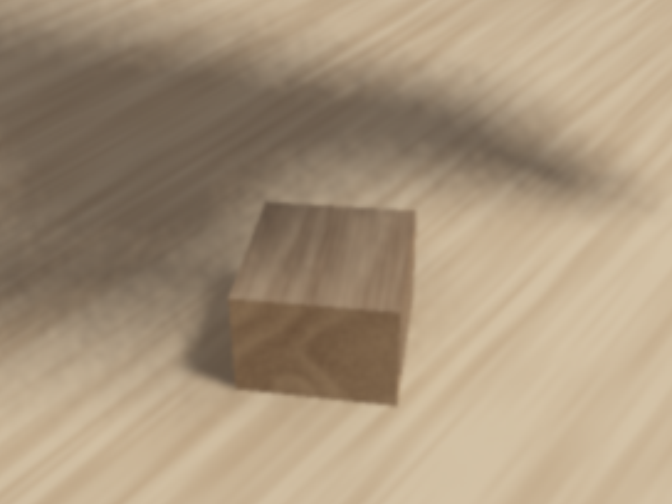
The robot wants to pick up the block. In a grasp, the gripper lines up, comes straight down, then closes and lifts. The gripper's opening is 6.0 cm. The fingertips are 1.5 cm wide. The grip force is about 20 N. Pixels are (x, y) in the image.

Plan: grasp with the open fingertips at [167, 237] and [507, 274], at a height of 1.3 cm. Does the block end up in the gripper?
Yes.
